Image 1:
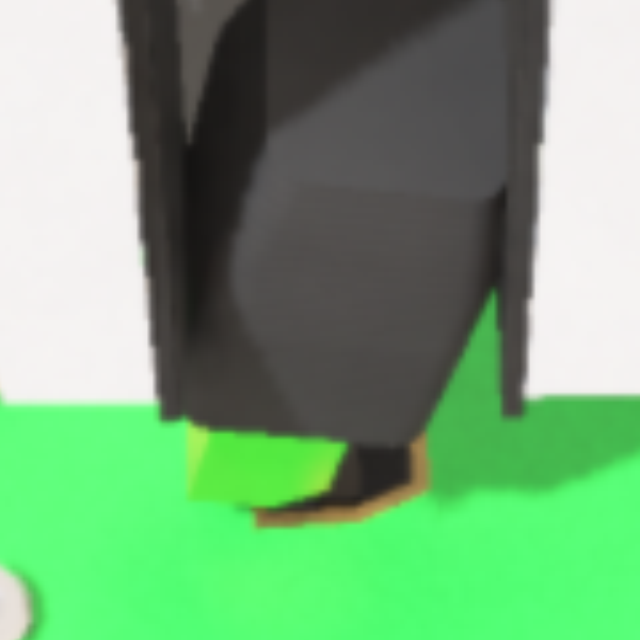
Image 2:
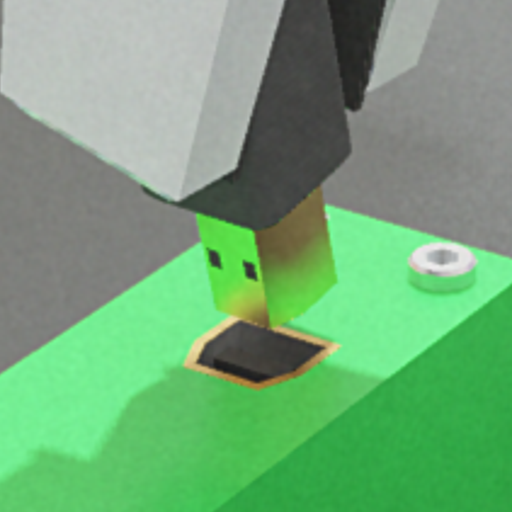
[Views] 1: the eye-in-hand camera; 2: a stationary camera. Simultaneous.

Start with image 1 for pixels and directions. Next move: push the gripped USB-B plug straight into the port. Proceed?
No. Swing the gripped USB-B plug's upper end 12 deg to the left, pivoting on its tip. Turn it 3 deg anticlockwise, as seen from its upper end. Shift the gripped USB-B plug 4 mm to the right and 1 mm further from the camera. Then slide it straight in.
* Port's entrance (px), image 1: (336, 435)
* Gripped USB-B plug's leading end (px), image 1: (256, 436)
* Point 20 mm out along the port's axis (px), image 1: (333, 224)
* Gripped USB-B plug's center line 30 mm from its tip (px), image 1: (378, 103)
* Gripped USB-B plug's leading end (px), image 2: (271, 296)
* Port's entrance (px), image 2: (254, 353)
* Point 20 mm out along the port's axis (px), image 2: (250, 123)
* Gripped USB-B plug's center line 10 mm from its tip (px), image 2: (252, 194)
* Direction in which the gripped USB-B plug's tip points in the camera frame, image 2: [0.11, 0.78, 0.61]
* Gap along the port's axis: 3 mm
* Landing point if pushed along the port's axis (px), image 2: (271, 327)
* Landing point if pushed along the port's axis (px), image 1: (258, 462)
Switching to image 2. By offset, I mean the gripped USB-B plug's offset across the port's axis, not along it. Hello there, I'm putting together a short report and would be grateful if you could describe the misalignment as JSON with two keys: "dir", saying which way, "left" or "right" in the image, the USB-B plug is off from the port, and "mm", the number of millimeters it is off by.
{"dir": "right", "mm": 1}
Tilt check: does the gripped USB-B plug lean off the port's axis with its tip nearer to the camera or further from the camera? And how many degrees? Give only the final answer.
Further, 9 deg
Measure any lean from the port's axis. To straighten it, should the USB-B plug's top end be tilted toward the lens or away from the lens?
Away from the lens, 9 degrees.
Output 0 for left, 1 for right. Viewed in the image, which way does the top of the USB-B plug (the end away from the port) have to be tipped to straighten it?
1
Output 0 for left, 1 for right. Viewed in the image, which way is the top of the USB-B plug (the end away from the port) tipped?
0
